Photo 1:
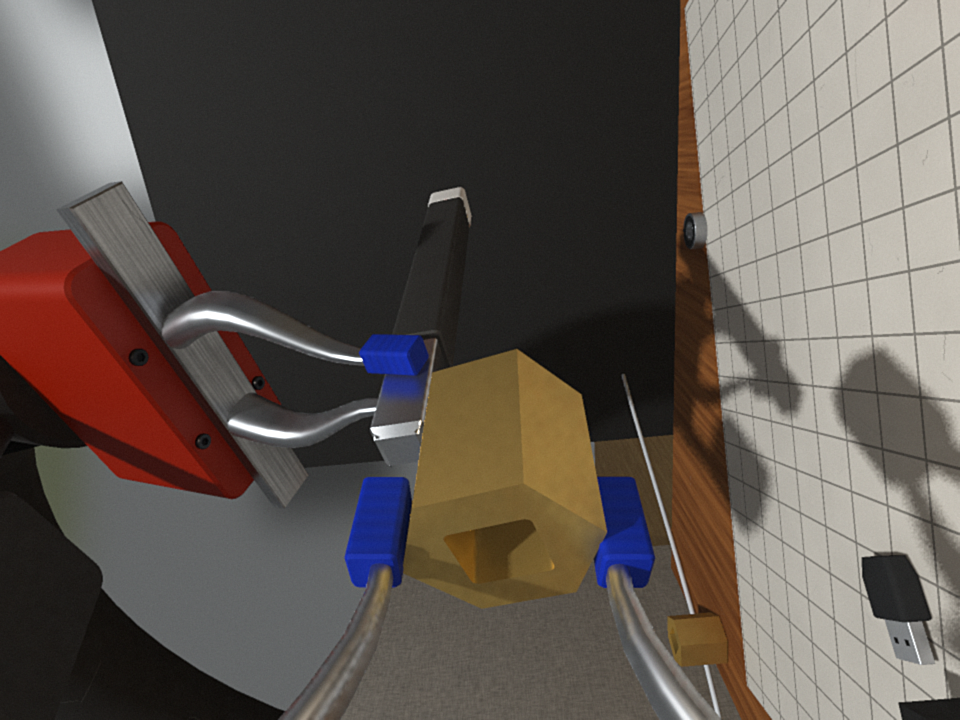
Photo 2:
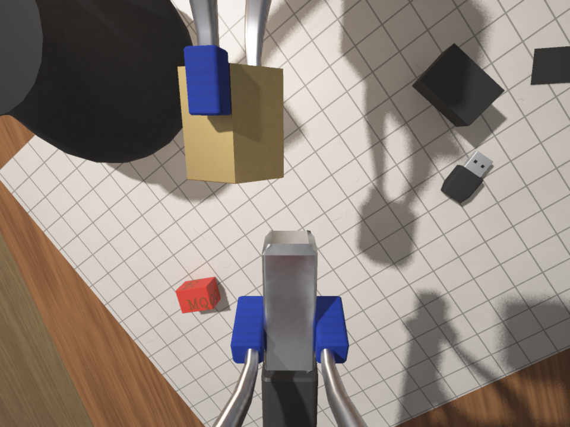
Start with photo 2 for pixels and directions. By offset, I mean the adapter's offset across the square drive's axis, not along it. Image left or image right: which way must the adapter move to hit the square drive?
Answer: Image right

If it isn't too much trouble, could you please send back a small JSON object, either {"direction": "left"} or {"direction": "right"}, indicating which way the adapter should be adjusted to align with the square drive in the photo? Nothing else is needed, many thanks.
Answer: {"direction": "right"}

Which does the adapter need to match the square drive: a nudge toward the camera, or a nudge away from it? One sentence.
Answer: It needs a nudge toward the camera.

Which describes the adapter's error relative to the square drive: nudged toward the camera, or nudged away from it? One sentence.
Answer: It's nudged away from the camera.
